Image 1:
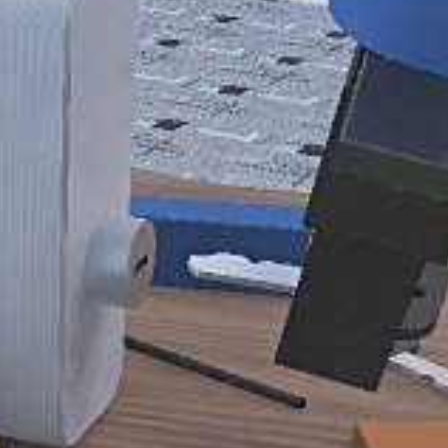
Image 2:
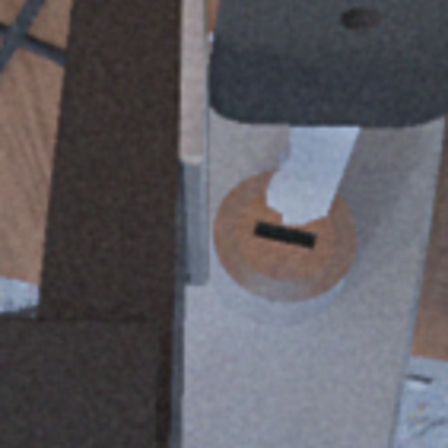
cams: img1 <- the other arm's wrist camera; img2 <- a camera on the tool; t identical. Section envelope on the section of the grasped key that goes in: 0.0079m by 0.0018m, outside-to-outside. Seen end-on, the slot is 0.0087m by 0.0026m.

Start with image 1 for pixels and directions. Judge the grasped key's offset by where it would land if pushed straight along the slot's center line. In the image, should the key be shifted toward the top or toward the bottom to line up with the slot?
Toward the bottom
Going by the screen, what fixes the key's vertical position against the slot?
Bring it lower
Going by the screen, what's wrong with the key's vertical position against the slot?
It's high
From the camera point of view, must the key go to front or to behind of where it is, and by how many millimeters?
To behind, 0.9 mm
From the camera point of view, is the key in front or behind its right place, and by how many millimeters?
In front, 0.9 mm
